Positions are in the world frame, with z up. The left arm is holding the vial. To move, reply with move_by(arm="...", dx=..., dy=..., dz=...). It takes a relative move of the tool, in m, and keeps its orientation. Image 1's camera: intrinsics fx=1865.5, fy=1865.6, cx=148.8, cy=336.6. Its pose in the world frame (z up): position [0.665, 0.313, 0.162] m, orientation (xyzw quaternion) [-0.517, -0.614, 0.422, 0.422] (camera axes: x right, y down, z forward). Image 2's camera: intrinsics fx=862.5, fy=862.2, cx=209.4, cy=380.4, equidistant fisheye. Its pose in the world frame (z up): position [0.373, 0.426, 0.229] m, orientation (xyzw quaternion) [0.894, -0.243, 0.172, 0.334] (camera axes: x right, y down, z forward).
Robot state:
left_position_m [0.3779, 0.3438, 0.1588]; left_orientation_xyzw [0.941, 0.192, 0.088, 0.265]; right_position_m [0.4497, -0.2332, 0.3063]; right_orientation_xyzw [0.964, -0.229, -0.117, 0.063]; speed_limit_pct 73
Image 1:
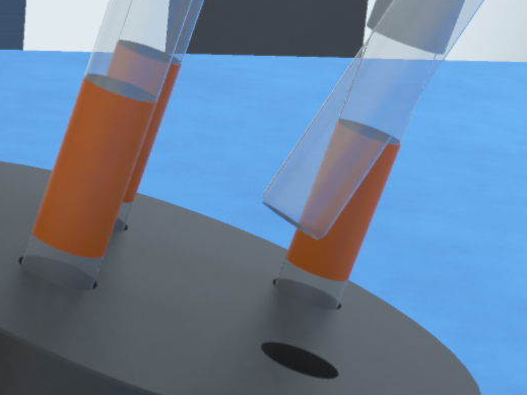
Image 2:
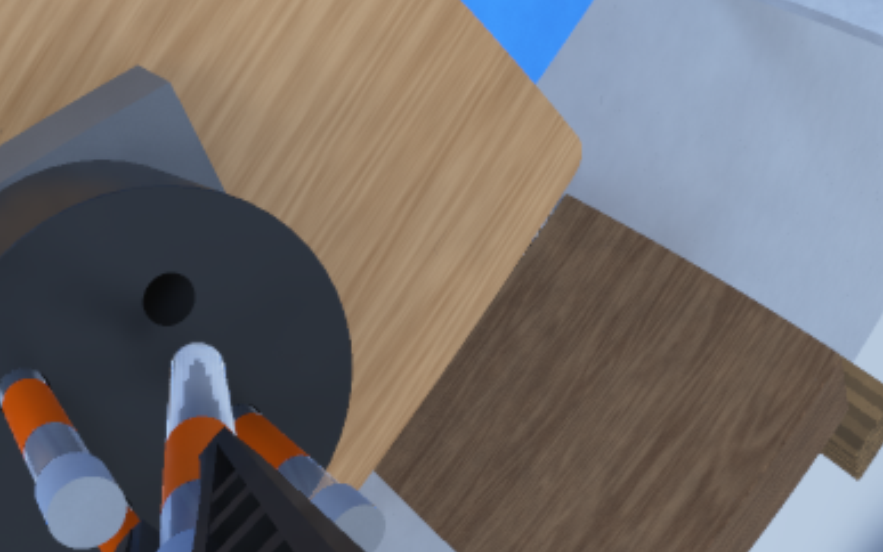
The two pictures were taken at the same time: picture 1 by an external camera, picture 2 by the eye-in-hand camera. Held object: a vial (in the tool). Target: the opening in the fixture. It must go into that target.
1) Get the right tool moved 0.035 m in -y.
move_by(arm="right", dx=0.0000, dy=-0.0350, dz=0.0000)
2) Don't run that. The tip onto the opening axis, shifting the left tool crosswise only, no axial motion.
move_by(arm="left", dx=0.0049, dy=0.0081, dz=-0.0021)
